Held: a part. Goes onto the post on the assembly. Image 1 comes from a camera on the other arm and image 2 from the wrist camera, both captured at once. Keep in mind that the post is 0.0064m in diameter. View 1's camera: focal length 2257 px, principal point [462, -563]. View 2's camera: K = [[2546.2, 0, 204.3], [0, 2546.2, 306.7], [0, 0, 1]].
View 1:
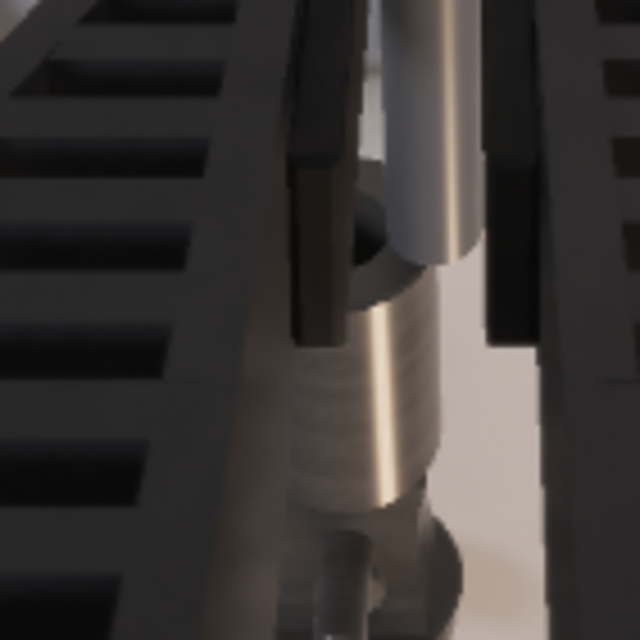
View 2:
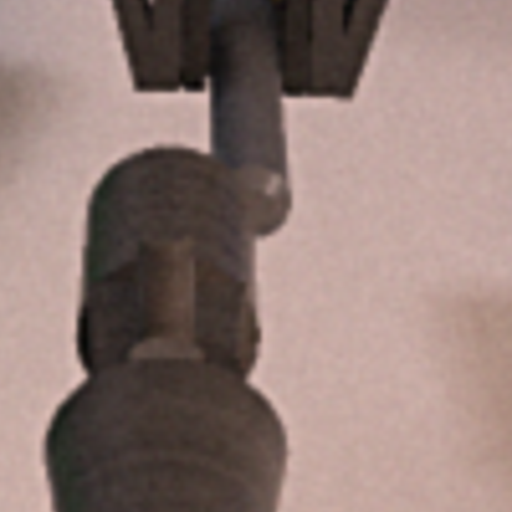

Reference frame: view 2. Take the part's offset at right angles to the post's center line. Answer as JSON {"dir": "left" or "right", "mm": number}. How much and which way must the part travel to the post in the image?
{"dir": "right", "mm": 6.4}
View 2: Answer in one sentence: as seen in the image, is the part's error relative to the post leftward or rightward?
Its error is leftward.
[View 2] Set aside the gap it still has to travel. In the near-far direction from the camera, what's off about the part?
It's too far from the camera.
